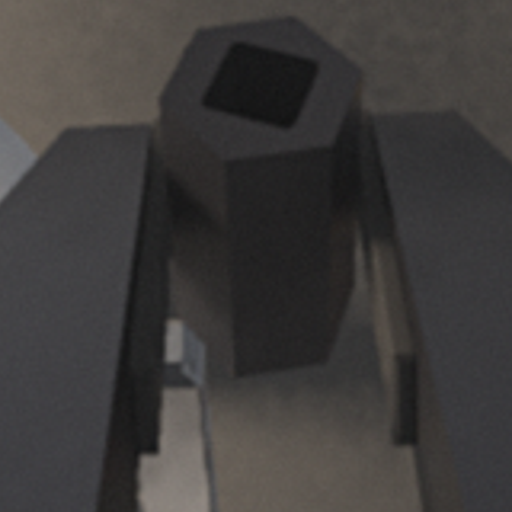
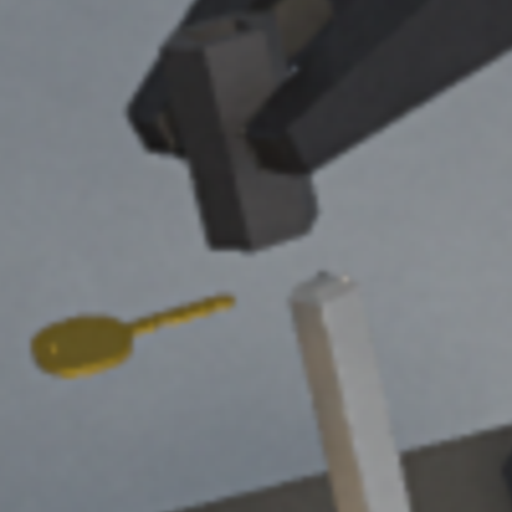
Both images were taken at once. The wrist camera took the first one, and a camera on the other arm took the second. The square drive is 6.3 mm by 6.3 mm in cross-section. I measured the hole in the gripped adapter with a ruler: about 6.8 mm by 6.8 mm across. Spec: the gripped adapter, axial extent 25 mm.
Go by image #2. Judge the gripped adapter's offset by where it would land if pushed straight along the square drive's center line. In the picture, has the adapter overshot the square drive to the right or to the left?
It has overshot to the left.
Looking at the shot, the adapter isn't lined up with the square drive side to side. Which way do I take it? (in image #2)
Right
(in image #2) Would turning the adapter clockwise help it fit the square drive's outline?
No.
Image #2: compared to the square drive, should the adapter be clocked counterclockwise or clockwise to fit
counterclockwise
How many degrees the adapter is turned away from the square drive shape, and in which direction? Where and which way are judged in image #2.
22° clockwise
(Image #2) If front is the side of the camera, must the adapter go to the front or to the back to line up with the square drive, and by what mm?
To the front, 7.0 mm.
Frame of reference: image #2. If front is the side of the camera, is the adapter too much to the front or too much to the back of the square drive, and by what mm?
Too much to the back, 7.0 mm.
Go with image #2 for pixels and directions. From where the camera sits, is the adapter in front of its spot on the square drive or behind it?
behind
